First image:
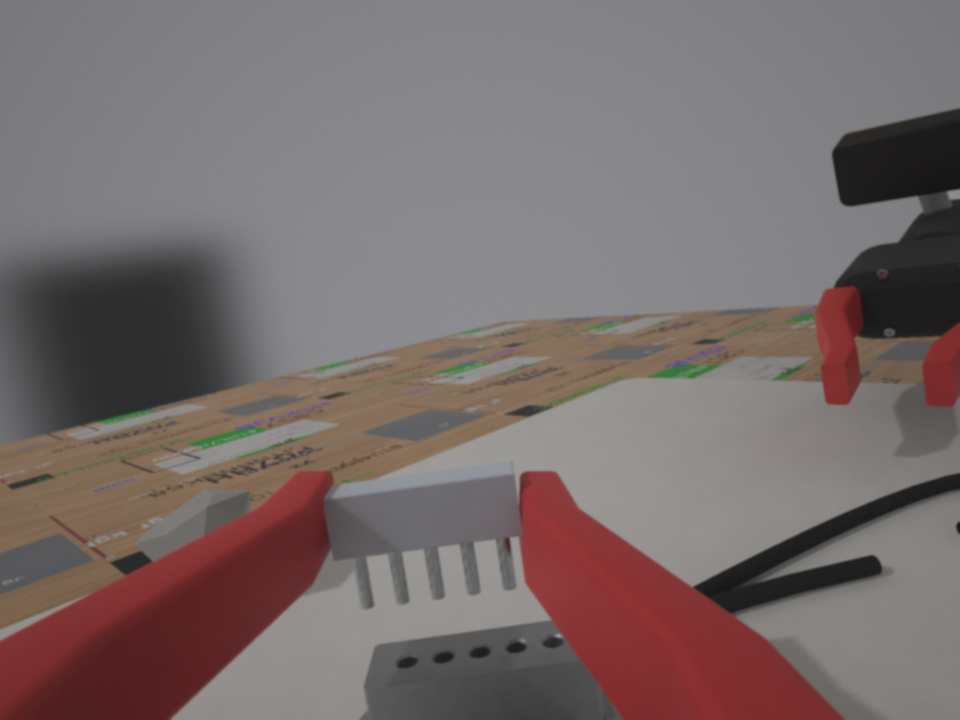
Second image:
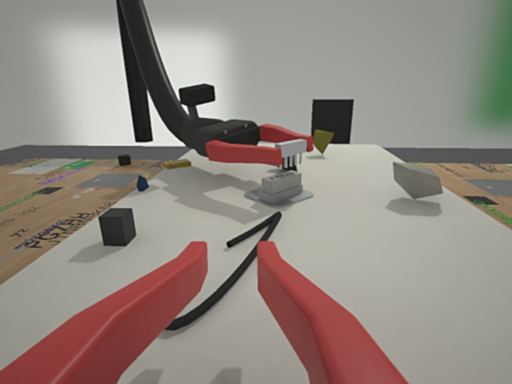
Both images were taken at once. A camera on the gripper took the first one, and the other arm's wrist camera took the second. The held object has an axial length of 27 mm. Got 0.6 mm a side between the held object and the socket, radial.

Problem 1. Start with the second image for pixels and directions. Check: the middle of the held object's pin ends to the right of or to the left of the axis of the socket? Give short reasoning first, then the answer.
Leading end at [290, 166], socket at [282, 175]
Gap along the axis ≈ 10.9 mm
Pushed straight in, it lands at [290, 175]
Its miss has a component of 8.3 px to the right
Scale that way ≈ 0.89 px/mm
Offset = 8.3 / 0.89 = 9.3 mm
So: Right

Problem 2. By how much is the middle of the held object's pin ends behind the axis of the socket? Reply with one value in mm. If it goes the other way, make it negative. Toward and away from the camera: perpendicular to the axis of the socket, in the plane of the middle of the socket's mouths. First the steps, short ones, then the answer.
The second image: leading end at [290, 166], socket at [282, 175]
The first image: leading end at [438, 596], socket at [479, 650]
Let g be the gap along the axis, d the offset away from the second image's camera, and s the offset to the right in the second image
s ≈ 9.4 mm
In the second image it looks 10.9 mm out along the axis: 0.96 g + 0.28 d = 10.9
In the first image it looks -7.1 mm across the axis (right is positive): -0.78 d - 0.62 s = -7.1
Solving: g = 10.9 mm, d = 1.6 mm
So: 1.6

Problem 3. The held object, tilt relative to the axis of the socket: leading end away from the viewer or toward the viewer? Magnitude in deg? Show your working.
If it were straight, the held object would be seen about 76° from end-on
It's seen about 75° from end-on
Its upper end leans 76 - 75 = 1° toward the viewer, so its leading end points away from the viewer
So: 1° away

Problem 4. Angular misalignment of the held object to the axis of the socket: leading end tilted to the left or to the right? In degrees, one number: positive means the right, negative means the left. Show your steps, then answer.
Leading end at [290, 166]
20 mm back along its center line: [291, 148]
If it were straight, that would be at [291, 148]
The difference has a component of 0.1 px to the left
At about 0.91 px/mm, that's 0.1 / 0.91 = 0.1 mm
Its upper end leans asin(0.1 / 20) = 0° that way
So: 0
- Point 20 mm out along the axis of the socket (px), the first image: [466, 564]
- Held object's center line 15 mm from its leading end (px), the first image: [428, 533]
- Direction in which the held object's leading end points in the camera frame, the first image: [0.14, 0.98, 0.14]
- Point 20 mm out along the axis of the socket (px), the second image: [282, 158]
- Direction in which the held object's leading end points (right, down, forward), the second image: [0.02, 0.94, 0.34]
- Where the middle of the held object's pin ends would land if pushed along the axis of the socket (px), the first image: [446, 641]

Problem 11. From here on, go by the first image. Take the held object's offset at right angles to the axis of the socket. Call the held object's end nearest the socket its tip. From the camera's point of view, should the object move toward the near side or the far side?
Toward the near side.
